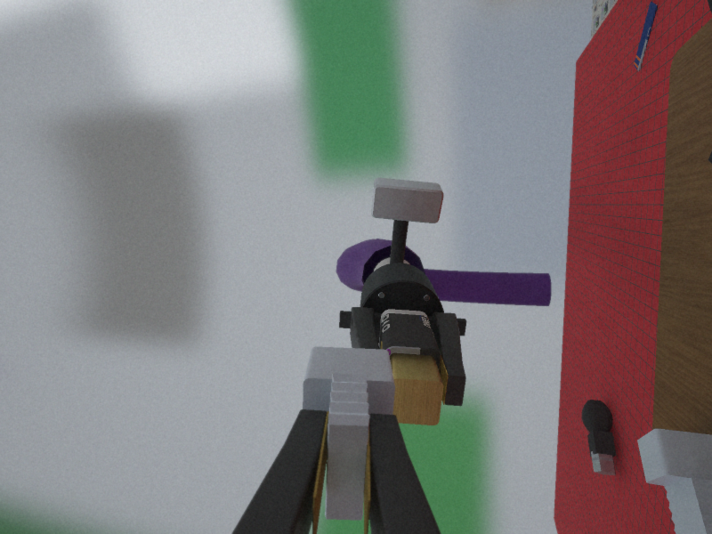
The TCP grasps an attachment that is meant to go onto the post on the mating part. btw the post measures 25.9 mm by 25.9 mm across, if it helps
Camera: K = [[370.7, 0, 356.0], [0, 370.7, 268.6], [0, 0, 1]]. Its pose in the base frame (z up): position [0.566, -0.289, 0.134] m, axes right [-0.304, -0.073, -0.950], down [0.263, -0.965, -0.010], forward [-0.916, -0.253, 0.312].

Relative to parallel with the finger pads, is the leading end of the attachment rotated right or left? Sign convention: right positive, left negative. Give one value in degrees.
-2
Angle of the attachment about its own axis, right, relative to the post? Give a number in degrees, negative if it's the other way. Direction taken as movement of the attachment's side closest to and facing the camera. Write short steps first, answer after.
Across its leading end, its midline runs from [310, 380] to [386, 383]
Matched to the post, that would run from [310, 380] to [386, 383]
So it's rolled about 0°
So: 0
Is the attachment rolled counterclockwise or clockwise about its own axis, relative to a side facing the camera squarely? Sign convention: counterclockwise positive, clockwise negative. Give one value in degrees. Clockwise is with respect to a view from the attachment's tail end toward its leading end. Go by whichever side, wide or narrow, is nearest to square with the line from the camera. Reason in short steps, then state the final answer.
Across its leading end, its midline runs from [310, 380] to [386, 383]
Square to the camera, that would run from [310, 381] to [386, 383]
So it's rolled about 1° clockwise
So: -1
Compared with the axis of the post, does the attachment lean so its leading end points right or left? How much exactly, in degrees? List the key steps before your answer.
Leading end at [348, 382]
50 mm back along its center line: [346, 473]
If it were straight, that would be at [337, 472]
The difference has a component of 8.9 px right
At about 3.25 px/mm, that's 8.9 / 3.25 = 2.7 mm
Its tail end leans asin(2.7 / 50) = 3° that way, so its leading end points left
So: left, 3 degrees
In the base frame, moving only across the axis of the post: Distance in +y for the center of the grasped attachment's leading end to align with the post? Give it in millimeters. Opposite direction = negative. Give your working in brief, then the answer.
Move right ≈ 31.1 mm, along [-0.26, -0.01, -0.97]
Move away from the camera ≈ 26.7 mm, along [0.00, -1.00, 0.01]
y: 31.1 × -0.01 + 26.7 × -1.0 = -27.0 mm
So: -27.0
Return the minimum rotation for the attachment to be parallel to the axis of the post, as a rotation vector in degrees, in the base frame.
[0, -3, 0]
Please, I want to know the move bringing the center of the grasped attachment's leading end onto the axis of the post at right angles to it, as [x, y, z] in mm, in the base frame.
[-8.0, -27.1, -29.7]
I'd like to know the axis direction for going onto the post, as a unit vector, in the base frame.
[-0.97, 0.00, 0.26]
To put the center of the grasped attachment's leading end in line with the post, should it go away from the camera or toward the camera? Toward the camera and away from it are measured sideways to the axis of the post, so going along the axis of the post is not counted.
away
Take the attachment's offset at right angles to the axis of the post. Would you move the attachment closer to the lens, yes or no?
No
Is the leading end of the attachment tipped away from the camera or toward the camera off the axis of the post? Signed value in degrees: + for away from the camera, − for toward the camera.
0
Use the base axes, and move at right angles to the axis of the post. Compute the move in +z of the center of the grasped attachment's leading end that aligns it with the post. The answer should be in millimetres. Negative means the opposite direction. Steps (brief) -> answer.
Move right ≈ 31.1 mm, along [-0.26, -0.01, -0.97]
Move away from the camera ≈ 26.7 mm, along [0.00, -1.00, 0.01]
z: 31.1 × -0.97 + 26.7 × 0.01 = -29.9 mm
So: -29.9
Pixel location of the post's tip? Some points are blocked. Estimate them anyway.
[415, 402]
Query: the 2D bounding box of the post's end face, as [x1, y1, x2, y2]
[388, 378, 444, 426]
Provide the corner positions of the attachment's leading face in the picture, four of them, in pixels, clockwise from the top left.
[310, 346], [389, 349], [383, 416], [309, 414]
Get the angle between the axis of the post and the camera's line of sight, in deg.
35 degrees
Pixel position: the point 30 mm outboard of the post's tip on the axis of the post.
[423, 444]
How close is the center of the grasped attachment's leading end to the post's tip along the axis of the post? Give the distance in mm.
22.9 mm
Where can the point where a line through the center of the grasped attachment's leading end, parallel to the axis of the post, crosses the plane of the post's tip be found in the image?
[351, 356]
